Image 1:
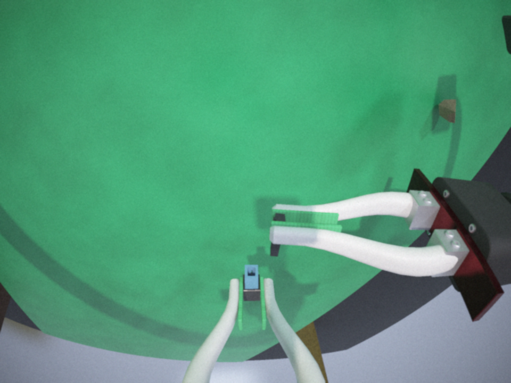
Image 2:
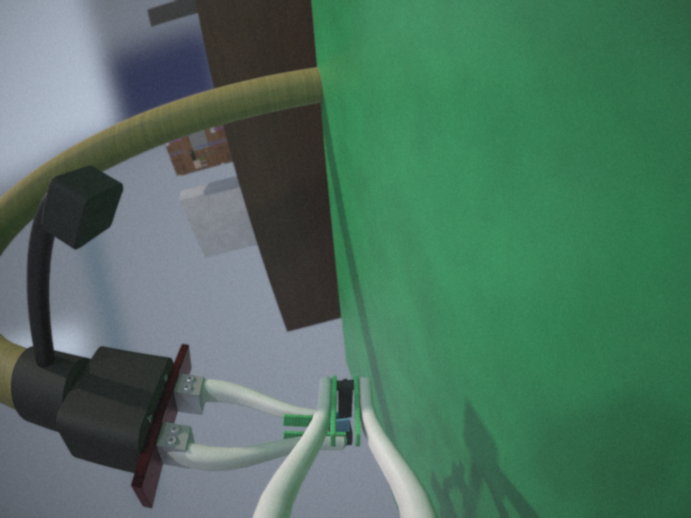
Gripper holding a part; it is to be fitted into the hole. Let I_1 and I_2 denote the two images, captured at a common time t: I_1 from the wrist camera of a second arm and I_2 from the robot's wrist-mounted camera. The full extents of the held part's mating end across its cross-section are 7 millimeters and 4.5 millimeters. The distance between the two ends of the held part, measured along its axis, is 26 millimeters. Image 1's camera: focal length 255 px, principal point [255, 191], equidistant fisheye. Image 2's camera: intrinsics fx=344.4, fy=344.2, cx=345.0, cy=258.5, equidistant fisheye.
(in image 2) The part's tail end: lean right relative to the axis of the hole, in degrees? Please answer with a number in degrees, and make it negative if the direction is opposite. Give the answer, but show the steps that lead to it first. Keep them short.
Tip at [344, 414]
20 mm back along its center line: [345, 391]
If it were straight, that would be at [344, 388]
The difference has a component of 0.6 px right
At about 2.06 px/mm, that's 0.6 / 2.06 = 0.3 mm
Its tail end leans asin(0.3 / 20) = 1° that way, so its tip points left
So: 1
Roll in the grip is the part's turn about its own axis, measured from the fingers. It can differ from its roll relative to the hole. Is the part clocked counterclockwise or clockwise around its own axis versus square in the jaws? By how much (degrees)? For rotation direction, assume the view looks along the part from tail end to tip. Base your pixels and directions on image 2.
5° counterclockwise
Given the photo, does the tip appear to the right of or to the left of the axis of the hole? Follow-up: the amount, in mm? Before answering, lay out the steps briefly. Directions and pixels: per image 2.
Tip at [344, 414], hole at [339, 415]
Gap along the axis ≈ 15.7 mm
Pushed straight in, it lands at [344, 432]
Its miss has a component of 4.9 px right
Scale that way ≈ 1.76 px/mm
Offset = 4.9 / 1.76 = 2.8 mm
So: 2.8 mm right
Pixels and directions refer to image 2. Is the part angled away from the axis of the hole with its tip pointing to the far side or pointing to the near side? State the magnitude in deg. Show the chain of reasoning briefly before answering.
Tip at [344, 414]
20 mm back along its center line: [345, 391]
If it were straight, that would be at [344, 388]
The difference has a component of 2.5 px to the near side
At about 1.42 px/mm, that's 2.5 / 1.42 = 1.8 mm
Its tail end leans asin(1.8 / 20) = 5° that way, so its tip points to the far side
So: 5° to the far side
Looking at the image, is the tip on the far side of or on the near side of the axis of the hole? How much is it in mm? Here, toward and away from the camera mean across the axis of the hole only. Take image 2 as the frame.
13.0 mm to the near side
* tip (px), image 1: [273, 252]
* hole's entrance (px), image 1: [251, 271]
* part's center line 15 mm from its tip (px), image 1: [277, 233]
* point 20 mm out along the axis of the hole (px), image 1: [251, 249]
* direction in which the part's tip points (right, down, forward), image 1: [-0.09, 0.84, 0.53]
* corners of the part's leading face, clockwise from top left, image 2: [337, 411], [351, 411], [351, 417], [338, 418]
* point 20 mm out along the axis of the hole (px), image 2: [339, 392]
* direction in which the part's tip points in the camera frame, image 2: [-0.02, 0.88, 0.47]
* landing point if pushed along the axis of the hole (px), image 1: [272, 269]
